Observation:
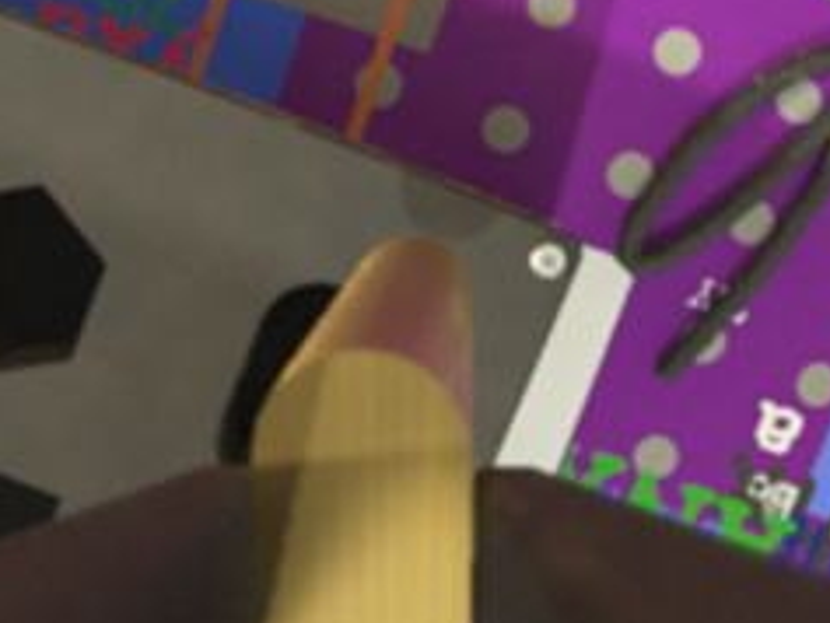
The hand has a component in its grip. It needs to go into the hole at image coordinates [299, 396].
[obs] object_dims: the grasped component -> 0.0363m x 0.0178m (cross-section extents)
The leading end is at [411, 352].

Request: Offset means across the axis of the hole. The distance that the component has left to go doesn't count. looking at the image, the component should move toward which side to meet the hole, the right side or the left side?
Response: the left side
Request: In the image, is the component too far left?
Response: No
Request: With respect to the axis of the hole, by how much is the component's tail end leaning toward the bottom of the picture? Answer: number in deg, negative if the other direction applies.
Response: 1.4
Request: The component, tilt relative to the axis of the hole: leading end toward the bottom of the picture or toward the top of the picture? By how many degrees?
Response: up, 1.4 deg
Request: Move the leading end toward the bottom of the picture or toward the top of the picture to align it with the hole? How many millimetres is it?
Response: down, 11.2 mm
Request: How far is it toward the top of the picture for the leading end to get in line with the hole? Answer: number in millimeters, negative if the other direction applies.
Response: -11.2
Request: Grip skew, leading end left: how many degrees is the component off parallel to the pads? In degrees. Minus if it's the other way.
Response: -3.6
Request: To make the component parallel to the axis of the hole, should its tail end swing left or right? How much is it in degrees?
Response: right, 3.6 deg
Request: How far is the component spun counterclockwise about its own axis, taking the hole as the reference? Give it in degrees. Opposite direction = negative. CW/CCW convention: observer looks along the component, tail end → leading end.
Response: 22.2
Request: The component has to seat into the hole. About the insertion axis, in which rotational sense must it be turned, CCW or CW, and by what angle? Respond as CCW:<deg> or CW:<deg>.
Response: CW:22.2
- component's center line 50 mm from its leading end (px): [397, 414]
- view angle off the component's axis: 9.0 deg
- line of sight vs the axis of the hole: 9.3 deg
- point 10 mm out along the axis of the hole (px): [297, 406]
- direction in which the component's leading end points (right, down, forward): [0.06, -0.26, 0.96]
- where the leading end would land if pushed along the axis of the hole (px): [407, 332]
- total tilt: 3.9 deg
